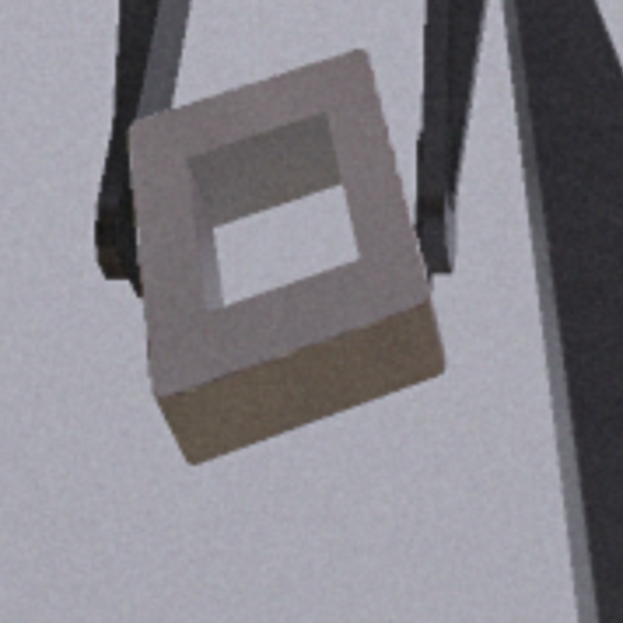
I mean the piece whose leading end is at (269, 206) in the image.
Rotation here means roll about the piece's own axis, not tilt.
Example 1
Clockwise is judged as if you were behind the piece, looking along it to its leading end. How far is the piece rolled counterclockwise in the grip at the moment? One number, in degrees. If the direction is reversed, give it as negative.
-17

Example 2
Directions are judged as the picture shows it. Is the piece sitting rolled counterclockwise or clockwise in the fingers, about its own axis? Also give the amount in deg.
Counterclockwise, 17°

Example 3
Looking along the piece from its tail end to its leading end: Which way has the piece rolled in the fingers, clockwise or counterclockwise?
Clockwise

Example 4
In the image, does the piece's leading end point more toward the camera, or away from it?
Toward

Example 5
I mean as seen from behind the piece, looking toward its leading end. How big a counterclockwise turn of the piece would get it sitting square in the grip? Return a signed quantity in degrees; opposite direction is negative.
17
